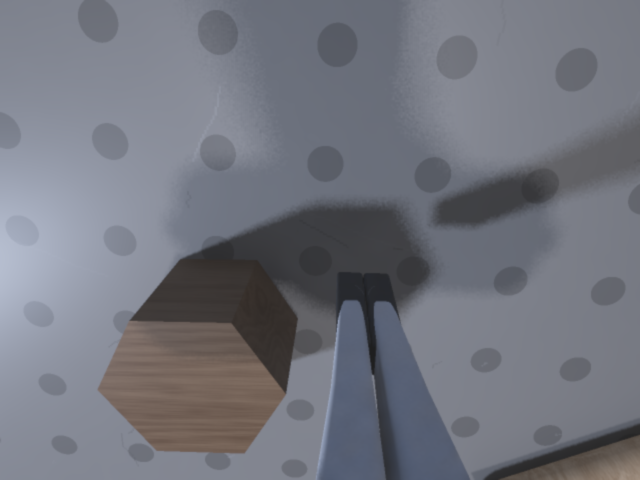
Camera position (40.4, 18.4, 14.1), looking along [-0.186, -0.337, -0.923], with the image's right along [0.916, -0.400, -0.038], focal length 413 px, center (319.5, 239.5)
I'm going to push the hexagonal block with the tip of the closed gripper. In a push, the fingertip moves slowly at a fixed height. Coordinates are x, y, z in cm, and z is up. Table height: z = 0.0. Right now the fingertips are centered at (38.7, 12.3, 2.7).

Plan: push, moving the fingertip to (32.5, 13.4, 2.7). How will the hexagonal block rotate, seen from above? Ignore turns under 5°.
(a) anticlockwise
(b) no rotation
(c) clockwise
a

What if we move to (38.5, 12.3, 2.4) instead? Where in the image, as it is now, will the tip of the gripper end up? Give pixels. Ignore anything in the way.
(356, 283)
